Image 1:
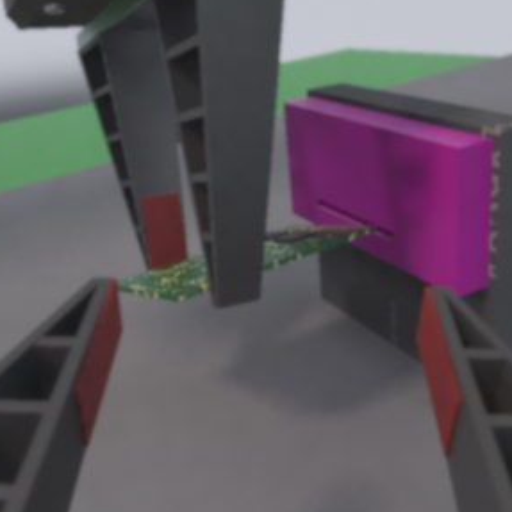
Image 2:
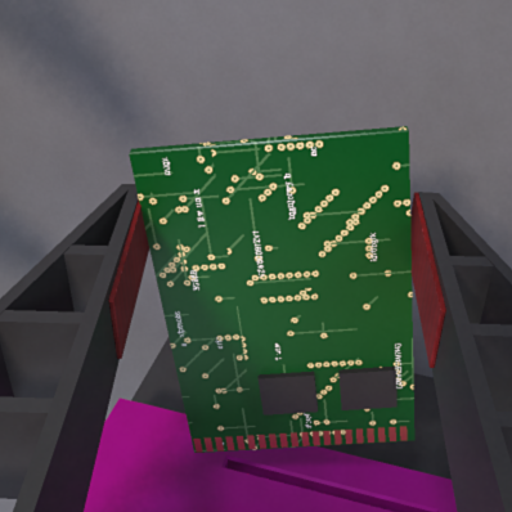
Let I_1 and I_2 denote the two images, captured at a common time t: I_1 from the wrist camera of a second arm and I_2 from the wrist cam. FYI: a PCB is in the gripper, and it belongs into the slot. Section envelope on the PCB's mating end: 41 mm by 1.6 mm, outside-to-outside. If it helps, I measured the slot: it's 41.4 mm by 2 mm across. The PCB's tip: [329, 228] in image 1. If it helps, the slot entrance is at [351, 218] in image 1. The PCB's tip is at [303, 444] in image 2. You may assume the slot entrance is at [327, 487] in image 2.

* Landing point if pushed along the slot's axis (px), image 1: [361, 219]
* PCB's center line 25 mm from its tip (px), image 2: [291, 341]
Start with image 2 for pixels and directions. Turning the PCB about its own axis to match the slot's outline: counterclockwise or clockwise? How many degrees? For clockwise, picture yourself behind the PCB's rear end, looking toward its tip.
14° clockwise
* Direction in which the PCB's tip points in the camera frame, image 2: [0.10, 0.88, 0.47]
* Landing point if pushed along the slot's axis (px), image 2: [299, 485]
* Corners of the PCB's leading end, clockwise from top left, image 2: [196, 446], [412, 434], [413, 441], [195, 453]
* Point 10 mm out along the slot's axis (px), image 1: [325, 225]
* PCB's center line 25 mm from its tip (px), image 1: [263, 251]
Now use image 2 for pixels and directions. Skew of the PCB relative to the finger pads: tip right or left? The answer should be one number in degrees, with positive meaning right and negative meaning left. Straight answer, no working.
7
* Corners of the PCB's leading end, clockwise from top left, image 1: [289, 225], [375, 225], [376, 231], [290, 230]
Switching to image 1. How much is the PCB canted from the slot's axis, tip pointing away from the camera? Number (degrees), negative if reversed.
8
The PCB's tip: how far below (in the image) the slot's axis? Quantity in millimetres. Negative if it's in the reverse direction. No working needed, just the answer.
1.1
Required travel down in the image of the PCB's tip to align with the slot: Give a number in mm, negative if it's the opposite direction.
-1.1
